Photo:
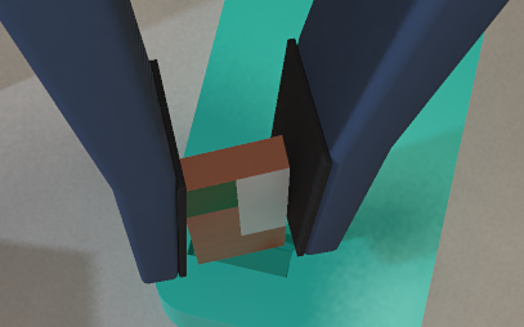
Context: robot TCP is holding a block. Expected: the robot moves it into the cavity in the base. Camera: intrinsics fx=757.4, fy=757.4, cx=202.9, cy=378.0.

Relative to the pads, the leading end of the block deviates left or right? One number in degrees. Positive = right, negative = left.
8
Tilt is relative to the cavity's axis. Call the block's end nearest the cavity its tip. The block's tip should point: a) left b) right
a
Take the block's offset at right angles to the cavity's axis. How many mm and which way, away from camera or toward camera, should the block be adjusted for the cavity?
1 mm away from the camera.
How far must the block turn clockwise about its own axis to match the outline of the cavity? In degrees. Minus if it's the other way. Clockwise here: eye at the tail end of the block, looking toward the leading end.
26
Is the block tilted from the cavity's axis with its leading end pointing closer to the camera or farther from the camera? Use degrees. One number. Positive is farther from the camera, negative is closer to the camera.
-1
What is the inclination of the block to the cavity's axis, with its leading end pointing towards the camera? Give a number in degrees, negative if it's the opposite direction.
1
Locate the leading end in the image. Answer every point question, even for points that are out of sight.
(238, 242)
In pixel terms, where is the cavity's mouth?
(241, 245)
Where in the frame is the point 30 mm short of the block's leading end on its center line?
(230, 165)
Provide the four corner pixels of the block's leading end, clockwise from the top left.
(193, 239), (278, 220), (284, 245), (198, 264)
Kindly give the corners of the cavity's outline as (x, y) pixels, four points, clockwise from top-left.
(197, 213), (296, 236), (286, 277), (187, 254)
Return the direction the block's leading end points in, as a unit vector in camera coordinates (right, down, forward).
[0.08, 0.16, 0.98]
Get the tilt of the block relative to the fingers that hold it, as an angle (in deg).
11°
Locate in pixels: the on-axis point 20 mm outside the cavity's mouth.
(245, 204)
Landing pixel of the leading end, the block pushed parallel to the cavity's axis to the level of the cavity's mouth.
(238, 250)
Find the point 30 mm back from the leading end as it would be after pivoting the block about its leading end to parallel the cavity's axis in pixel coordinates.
(243, 171)
